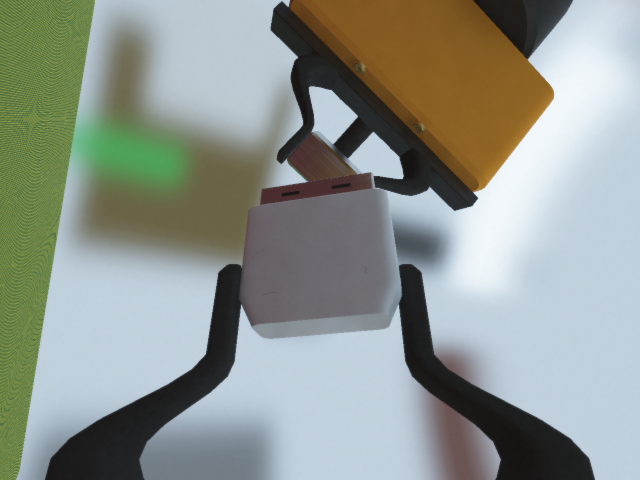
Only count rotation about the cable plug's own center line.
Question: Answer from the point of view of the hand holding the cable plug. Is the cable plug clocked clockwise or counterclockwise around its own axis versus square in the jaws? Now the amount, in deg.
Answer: 12° counterclockwise

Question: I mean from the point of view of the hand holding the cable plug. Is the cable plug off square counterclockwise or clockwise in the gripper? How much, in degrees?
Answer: 12° counterclockwise

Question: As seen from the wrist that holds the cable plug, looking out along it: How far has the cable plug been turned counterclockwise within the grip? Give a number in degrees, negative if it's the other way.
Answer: 12

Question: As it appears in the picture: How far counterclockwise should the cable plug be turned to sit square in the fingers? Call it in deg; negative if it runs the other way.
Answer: -12
